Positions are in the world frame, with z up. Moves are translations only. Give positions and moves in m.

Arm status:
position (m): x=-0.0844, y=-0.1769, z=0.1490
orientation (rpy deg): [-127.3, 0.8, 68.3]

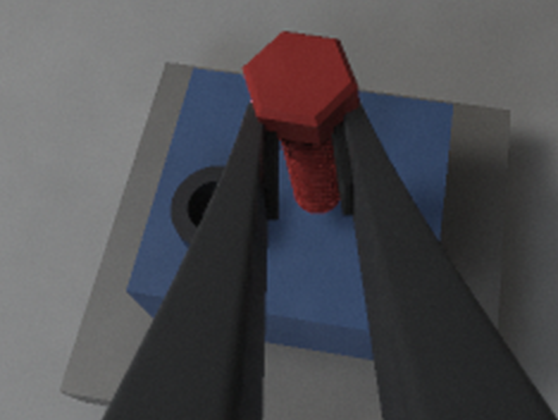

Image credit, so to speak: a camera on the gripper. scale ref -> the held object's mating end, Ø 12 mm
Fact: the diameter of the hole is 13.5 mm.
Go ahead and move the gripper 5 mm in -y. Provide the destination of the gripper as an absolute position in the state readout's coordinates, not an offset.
x=-0.0844, y=-0.1819, z=0.1490
